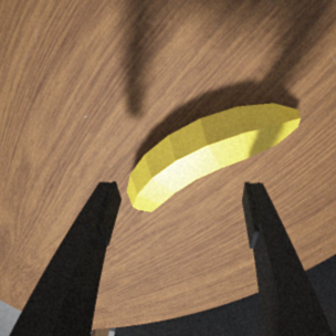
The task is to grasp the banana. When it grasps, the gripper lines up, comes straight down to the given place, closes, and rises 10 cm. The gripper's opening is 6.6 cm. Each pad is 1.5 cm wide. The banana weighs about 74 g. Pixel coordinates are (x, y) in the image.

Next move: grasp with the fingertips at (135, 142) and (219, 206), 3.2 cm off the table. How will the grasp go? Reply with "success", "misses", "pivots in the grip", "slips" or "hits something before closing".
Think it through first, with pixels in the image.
Way in: clear.
Between the pads: nothing. They close 0.3 cm short of it.
Answer: misses
